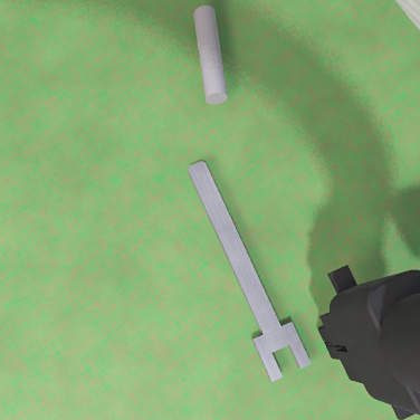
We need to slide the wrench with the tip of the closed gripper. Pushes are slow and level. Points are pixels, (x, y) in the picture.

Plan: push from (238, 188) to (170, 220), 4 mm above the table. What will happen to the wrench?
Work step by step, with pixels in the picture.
In the picture, it goes mostly left.
The center of mass is at (245, 275).
The push's line passes above the center of mass.
Pushing left, above the center of mass, turns it counterclockwise.
Answer: It slides, and turns counterclockwise by about 30° (seen from above).
